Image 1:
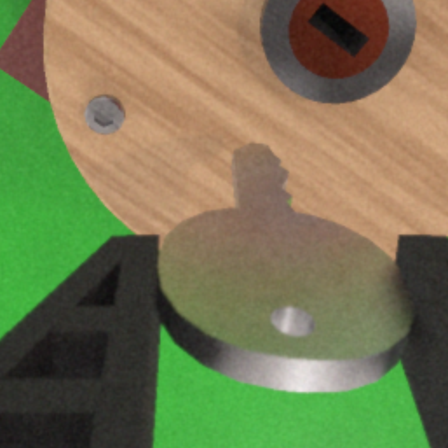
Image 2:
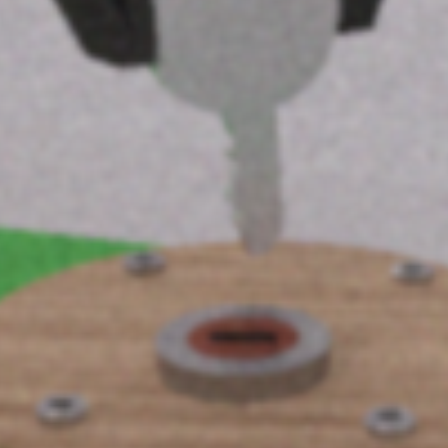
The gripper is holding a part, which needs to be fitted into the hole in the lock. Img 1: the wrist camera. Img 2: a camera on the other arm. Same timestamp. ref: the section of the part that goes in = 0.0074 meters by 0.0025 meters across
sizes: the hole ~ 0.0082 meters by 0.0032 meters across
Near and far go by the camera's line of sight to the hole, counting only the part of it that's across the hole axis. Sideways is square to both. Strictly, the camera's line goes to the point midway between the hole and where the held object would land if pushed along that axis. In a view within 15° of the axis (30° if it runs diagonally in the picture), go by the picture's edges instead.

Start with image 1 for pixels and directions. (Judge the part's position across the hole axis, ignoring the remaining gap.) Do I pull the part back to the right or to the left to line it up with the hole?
right

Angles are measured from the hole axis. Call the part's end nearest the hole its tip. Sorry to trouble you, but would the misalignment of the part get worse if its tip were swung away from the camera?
No

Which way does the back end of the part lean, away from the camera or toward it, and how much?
Away from the camera, 4.6 degrees.

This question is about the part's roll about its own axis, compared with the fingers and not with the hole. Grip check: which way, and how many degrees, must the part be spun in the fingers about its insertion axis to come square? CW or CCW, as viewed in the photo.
CCW 6.6°

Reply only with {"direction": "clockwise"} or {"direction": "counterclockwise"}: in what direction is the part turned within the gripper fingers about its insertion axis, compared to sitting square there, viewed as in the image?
{"direction": "clockwise"}

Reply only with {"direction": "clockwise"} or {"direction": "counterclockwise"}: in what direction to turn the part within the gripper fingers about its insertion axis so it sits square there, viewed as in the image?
{"direction": "counterclockwise"}

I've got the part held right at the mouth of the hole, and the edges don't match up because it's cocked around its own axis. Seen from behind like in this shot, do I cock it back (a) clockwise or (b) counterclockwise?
a

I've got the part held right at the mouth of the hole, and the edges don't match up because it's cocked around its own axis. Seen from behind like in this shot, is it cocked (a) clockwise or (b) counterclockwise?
b

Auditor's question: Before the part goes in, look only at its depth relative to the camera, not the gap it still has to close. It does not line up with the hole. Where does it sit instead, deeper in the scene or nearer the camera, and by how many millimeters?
Deeper in the scene, 11.1 mm
